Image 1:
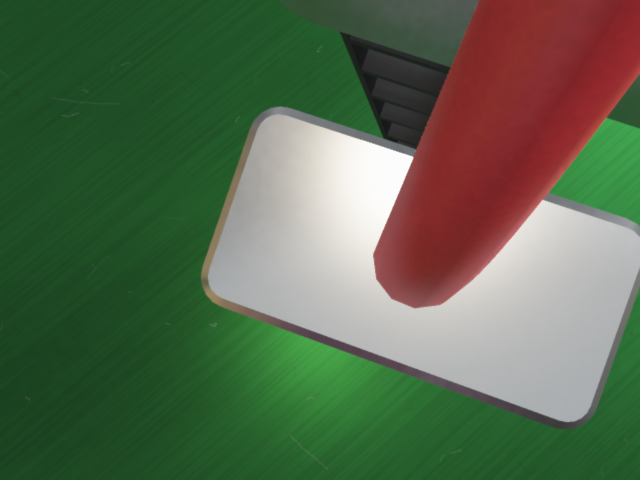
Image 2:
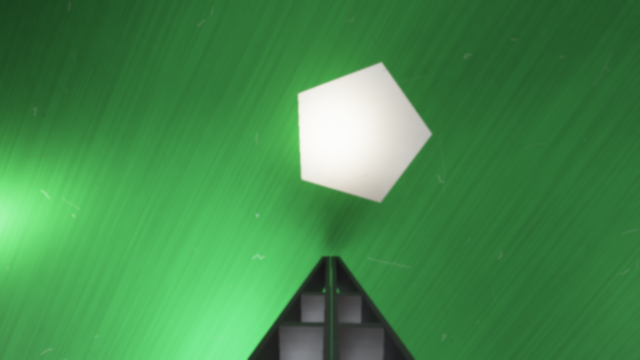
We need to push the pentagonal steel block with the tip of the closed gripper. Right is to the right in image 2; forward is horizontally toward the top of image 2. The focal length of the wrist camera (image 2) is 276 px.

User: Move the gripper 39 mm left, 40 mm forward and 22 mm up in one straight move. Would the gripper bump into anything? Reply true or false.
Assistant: false
